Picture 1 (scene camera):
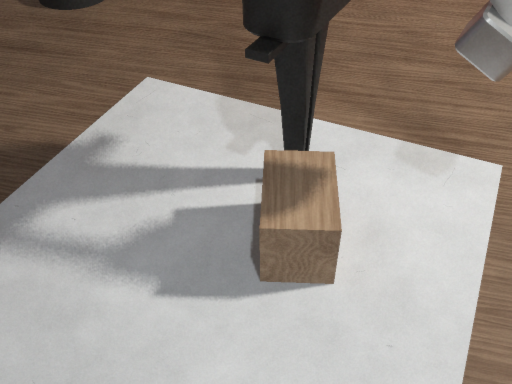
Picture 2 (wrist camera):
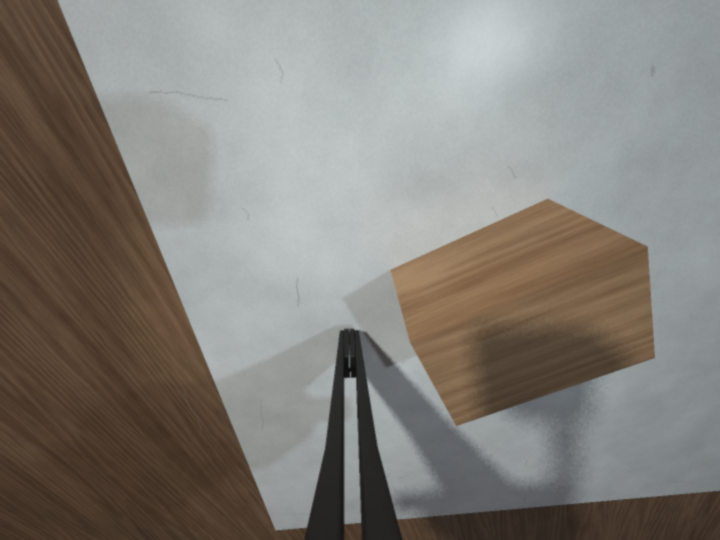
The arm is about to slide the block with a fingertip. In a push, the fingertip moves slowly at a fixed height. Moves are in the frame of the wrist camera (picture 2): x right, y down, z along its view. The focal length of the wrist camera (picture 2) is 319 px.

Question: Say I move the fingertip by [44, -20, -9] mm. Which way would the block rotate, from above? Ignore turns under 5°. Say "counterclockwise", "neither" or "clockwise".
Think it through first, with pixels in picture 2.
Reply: The push goes from [349, 338] to [440, 300].
In picture 2, it goes mostly right.
The center of mass is at [503, 307]. Projected to the push's height, it's at [484, 281].
The push's line passes through the center of mass.
Pushing right, through the center of mass, slides it with almost no turn.
Answer: neither
